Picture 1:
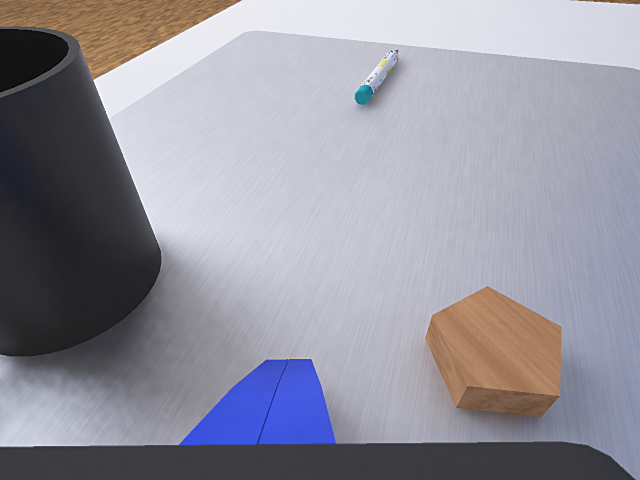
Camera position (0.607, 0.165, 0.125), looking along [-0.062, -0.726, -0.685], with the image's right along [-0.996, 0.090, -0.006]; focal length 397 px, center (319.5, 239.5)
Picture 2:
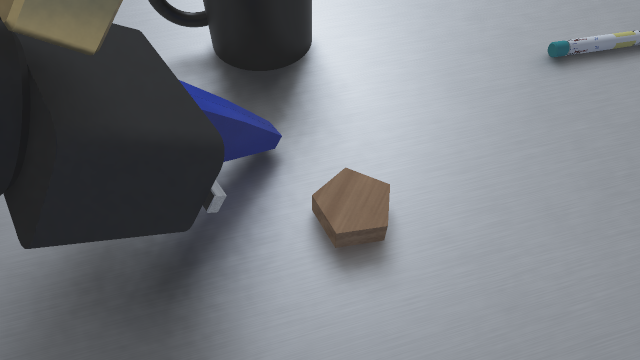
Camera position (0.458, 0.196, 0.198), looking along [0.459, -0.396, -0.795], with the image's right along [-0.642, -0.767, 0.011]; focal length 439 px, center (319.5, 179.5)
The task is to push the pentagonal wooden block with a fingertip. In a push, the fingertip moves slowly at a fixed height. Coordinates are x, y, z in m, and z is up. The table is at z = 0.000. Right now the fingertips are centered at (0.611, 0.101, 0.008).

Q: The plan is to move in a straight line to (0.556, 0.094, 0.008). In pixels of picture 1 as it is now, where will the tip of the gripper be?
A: (452, 339)

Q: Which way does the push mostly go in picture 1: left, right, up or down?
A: right

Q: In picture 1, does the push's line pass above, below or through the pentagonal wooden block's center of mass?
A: Above it

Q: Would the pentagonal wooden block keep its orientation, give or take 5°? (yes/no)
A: no

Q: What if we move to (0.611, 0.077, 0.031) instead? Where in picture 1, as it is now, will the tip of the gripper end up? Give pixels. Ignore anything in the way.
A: (282, 266)

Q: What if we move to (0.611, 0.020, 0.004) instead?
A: (284, 218)

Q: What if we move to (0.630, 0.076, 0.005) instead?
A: (235, 317)

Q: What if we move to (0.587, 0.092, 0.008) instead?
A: (361, 341)

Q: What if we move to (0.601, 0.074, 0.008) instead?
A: (315, 302)

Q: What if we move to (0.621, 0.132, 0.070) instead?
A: (209, 365)
